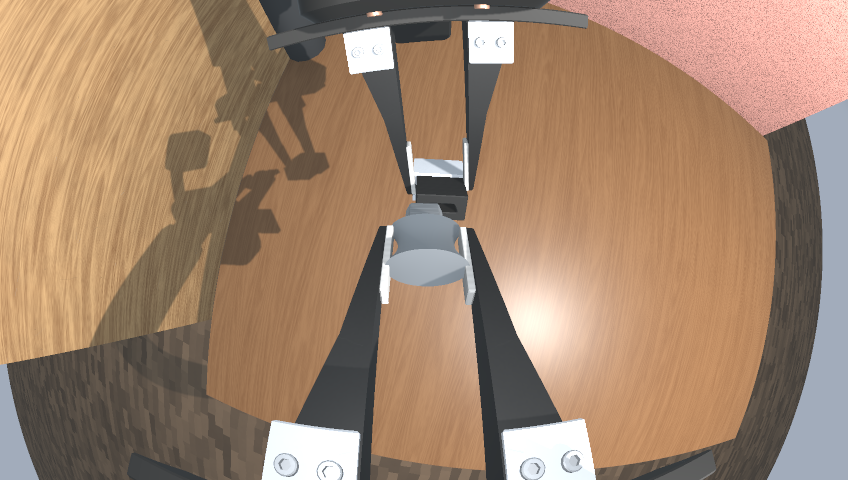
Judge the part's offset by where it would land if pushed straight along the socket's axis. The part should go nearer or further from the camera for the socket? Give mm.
Further, 12.9 mm.
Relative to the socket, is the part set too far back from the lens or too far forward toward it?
Too far forward toward the lens, 12.9 mm.
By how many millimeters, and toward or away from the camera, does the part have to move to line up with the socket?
12.9 mm away from the camera.
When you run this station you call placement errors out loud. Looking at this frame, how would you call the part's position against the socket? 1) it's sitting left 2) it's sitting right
1
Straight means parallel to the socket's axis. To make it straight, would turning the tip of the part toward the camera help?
Yes
